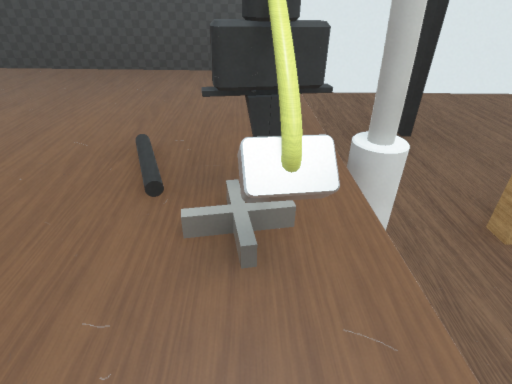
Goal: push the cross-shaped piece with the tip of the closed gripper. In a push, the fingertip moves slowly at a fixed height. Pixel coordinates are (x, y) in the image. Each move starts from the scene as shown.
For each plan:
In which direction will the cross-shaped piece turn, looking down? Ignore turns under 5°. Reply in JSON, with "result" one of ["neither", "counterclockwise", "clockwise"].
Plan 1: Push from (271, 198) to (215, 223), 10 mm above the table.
{"result": "counterclockwise"}
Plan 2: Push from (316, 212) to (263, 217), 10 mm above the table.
{"result": "neither"}
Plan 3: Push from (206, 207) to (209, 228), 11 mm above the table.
{"result": "counterclockwise"}
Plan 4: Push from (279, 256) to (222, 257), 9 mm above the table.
{"result": "clockwise"}
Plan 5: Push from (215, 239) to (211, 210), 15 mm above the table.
{"result": "clockwise"}
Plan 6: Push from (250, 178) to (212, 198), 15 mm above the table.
{"result": "counterclockwise"}
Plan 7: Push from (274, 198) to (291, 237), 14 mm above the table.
{"result": "clockwise"}
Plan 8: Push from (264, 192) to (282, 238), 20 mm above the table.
{"result": "clockwise"}
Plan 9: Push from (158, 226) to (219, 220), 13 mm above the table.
{"result": "neither"}
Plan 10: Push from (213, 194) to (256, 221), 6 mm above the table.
{"result": "clockwise"}
